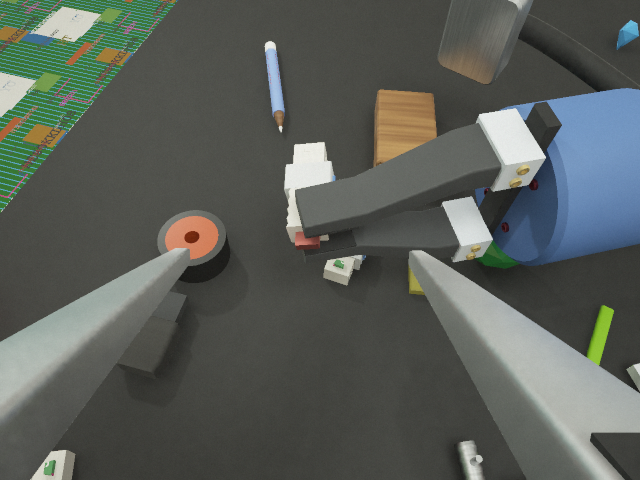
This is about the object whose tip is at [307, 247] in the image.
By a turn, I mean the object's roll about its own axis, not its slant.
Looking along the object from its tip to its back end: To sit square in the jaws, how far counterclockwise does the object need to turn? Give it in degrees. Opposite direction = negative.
-9.4
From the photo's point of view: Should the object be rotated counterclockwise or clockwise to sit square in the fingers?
clockwise
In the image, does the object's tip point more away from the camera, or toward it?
toward
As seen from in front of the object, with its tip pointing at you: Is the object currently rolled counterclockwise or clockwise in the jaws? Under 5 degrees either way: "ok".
counterclockwise
